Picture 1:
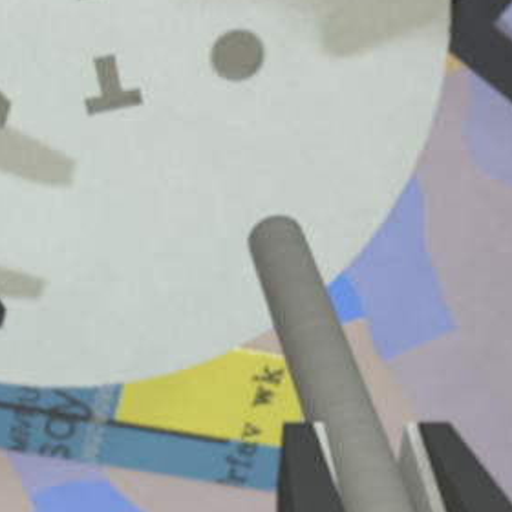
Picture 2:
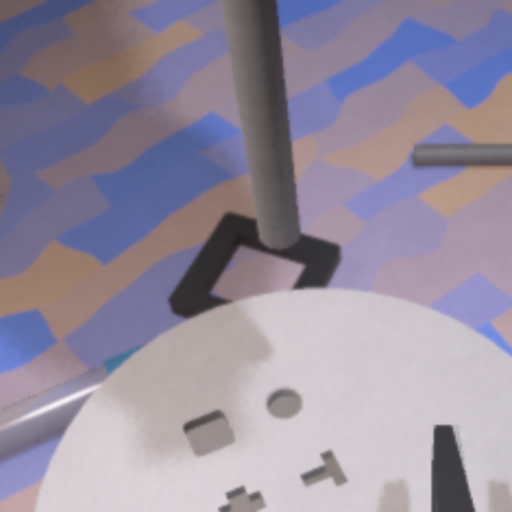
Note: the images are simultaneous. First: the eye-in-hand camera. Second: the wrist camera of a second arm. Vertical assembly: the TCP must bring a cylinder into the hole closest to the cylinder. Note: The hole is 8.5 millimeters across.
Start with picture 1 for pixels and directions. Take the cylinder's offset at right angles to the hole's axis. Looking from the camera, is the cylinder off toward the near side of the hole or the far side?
Far side
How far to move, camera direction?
3.8 mm toward the camera.
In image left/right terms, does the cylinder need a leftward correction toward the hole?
No
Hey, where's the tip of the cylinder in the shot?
x=275, y=240
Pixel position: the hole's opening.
x=237, y=57
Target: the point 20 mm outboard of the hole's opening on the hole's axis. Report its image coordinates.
x=250, y=104
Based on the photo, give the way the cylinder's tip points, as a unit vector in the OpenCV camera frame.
[-0.07, -0.59, 0.80]
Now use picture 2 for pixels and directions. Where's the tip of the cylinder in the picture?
x=280, y=234
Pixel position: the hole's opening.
x=284, y=402
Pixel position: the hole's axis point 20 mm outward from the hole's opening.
x=277, y=355
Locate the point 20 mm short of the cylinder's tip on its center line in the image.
x=267, y=136
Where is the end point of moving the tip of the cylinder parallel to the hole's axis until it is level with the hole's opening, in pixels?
x=300, y=398
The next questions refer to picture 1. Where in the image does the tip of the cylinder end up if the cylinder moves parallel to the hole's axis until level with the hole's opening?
x=236, y=80
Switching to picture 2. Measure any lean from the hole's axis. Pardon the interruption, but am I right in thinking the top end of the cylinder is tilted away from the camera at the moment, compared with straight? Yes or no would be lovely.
Yes
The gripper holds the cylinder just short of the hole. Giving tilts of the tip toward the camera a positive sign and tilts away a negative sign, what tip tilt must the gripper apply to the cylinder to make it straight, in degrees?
-3°
